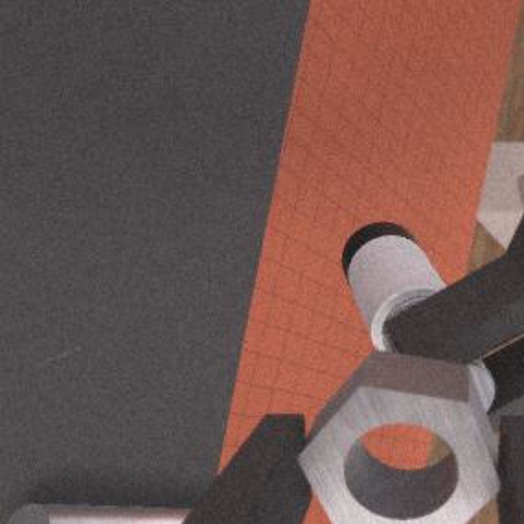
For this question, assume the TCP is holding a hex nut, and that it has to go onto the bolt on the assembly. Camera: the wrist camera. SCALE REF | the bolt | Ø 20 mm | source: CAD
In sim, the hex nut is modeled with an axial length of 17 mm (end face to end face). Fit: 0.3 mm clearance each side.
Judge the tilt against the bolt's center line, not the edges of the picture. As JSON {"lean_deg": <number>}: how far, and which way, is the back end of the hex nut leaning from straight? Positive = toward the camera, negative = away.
{"lean_deg": 19}
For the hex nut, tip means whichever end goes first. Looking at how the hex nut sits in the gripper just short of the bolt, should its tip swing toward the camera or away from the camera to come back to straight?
Its tip should swing 19° toward the camera.
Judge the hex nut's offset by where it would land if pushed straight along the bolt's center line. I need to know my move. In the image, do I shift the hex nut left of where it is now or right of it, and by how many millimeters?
Right of it, 11.5 mm
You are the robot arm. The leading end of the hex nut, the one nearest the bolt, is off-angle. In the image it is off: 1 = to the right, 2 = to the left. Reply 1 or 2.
1
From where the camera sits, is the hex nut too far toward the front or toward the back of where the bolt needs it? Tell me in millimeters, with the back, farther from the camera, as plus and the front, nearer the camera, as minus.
-5.6 mm
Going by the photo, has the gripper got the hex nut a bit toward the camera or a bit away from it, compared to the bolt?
A bit toward the camera, 5.6 mm.
